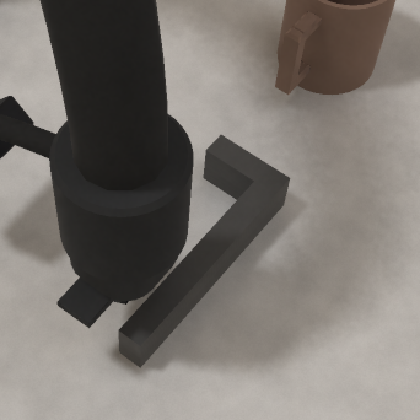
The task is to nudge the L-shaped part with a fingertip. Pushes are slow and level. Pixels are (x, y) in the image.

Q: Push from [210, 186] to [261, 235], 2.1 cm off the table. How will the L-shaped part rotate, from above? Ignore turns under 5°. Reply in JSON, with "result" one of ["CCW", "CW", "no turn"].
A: {"result": "CW"}
